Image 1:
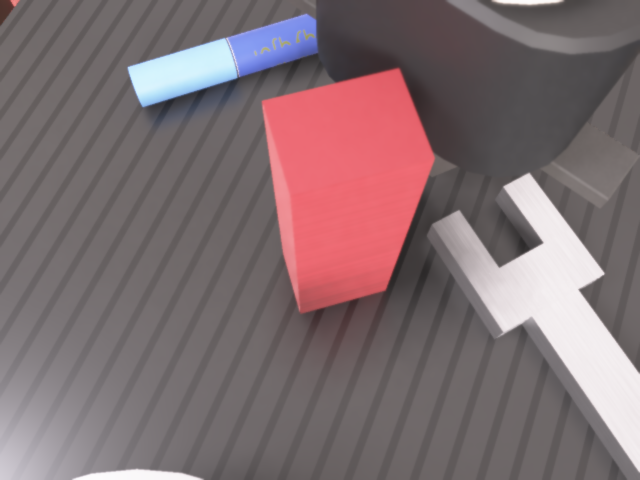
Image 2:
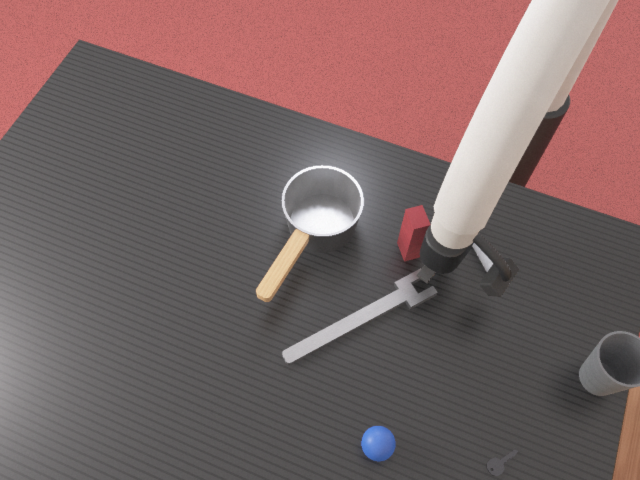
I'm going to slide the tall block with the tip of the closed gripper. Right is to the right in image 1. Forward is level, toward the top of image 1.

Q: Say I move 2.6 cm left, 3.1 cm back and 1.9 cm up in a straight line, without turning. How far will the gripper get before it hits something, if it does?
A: About 0.4 cm
